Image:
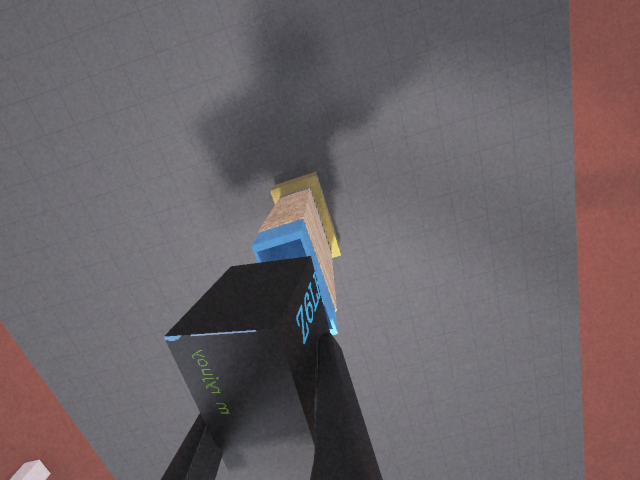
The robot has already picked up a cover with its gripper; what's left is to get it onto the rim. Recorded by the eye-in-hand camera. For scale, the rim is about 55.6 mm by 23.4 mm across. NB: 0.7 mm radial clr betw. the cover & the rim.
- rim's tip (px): [296, 292]
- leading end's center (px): [293, 337]
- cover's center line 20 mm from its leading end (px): [275, 382]
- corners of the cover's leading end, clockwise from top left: [231, 265], [311, 255], [347, 399], [279, 400]
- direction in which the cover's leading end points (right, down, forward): [0.18, -0.38, 0.91]
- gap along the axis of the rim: 38.3 mm
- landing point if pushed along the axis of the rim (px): [299, 286]
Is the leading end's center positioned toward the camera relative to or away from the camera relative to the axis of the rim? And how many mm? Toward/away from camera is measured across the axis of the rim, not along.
3.2 mm toward
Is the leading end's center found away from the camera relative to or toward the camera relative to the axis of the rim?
toward
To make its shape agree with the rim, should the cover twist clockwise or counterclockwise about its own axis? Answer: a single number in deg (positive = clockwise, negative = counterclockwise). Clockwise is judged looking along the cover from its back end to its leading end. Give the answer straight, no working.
-5
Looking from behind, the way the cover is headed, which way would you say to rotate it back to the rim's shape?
Counterclockwise.
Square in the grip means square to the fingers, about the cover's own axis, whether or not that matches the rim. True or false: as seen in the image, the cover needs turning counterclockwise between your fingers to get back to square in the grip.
True
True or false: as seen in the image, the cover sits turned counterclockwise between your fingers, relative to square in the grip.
False
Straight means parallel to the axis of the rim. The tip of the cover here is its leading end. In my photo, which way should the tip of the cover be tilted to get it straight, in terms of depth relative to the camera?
Away from the camera
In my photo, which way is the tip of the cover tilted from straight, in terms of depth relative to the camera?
Toward the camera
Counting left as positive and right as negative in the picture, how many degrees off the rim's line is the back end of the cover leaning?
9°
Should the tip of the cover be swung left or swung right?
It should be swung left.
